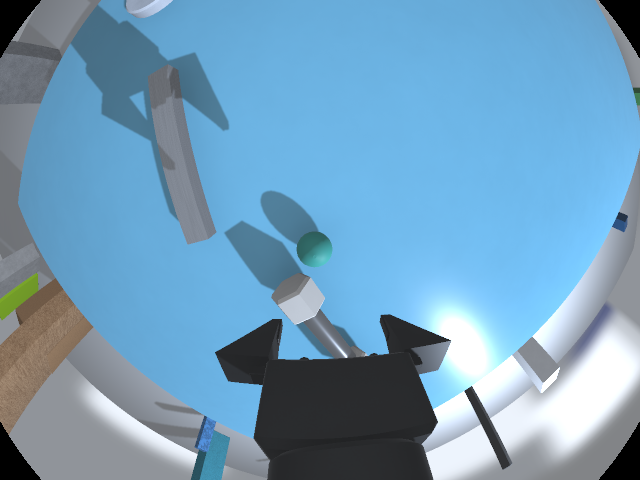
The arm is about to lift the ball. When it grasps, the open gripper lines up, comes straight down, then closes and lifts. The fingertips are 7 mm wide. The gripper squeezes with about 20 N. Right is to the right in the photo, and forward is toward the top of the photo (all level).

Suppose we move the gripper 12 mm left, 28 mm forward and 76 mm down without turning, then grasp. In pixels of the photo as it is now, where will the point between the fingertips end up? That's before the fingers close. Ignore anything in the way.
(314, 245)

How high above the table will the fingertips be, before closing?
20 mm

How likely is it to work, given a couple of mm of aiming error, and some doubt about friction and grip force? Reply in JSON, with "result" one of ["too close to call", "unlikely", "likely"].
{"result": "likely"}

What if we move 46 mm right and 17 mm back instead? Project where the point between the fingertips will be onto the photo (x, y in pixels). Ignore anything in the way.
(389, 334)

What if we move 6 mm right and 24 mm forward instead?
(341, 293)
